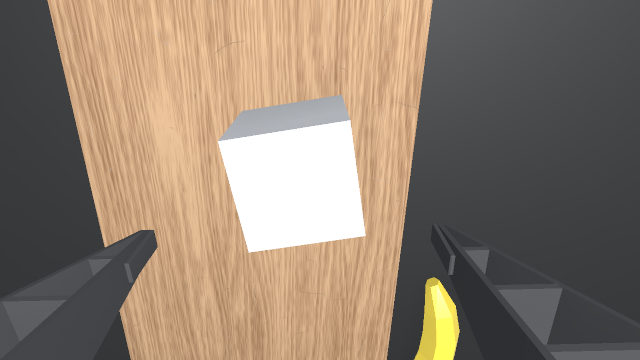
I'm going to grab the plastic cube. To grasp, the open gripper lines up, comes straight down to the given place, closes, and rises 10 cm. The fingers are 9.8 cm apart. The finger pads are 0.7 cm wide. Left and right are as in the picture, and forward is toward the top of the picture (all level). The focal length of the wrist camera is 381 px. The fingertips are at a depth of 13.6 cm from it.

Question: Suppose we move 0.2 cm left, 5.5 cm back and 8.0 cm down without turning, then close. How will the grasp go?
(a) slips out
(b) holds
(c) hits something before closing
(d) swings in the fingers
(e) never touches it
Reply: e
